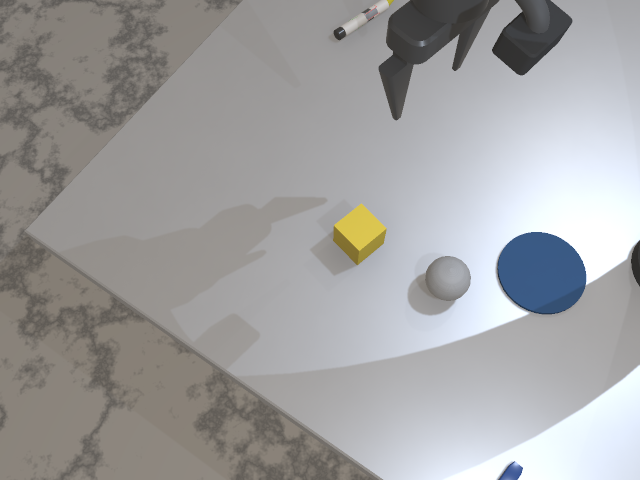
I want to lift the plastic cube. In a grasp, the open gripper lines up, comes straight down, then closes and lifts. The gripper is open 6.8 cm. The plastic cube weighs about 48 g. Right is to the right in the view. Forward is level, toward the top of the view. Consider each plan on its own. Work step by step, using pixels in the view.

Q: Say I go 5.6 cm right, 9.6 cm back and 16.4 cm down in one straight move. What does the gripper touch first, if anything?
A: Path of the gripper's tip: (426, 92) to (465, 268)
Height above the table: 17.5 cm to 1.1 cm
After 16.5 cm, a finger hits the ball at (437, 266).
Answer: The ball

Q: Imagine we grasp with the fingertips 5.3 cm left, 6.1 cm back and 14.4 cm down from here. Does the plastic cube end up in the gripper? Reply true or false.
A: Open fingertips: (334, 250) and (381, 207)
Their height above the table: 3.1 cm
Way in: clear.
The fingers overlap it by 0.6 cm from their tips.
Width at the pads: 3.7 cm
Once gripped, the pads press on it head-on.
Weight: about 48 g
Center of mass: (359, 234), 0.2 cm horizontally from the middle of where it's gripped
The pads can hold that.
Answer: true

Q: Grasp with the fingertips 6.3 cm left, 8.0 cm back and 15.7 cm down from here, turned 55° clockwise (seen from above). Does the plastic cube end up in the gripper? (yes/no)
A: Open fingertips: (315, 244) and (381, 257)
Their height above the table: 1.8 cm
Way in: clear.
The fingers overlap it by 2.0 cm from their tips.
They meet a corner or a slope.
That's too steep for friction to hold.
Answer: no

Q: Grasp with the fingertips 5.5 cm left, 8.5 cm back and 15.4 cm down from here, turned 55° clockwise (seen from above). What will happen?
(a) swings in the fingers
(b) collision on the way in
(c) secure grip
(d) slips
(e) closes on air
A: Open fingertips: (322, 248) and (389, 261)
Their height above the table: 2.1 cm
Way in: clear.
The fingers overlap it by 1.7 cm from their tips.
They meet a corner or a slope.
That's too steep for friction to hold.
Answer: d

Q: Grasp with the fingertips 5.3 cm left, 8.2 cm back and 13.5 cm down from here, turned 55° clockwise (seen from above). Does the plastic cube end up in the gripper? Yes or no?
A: Open fingertips: (325, 237) and (393, 250)
Their height above the table: 4.0 cm
Way in: clear.
Between the pads: nothing. They close 0.2 cm short of it.
Answer: No
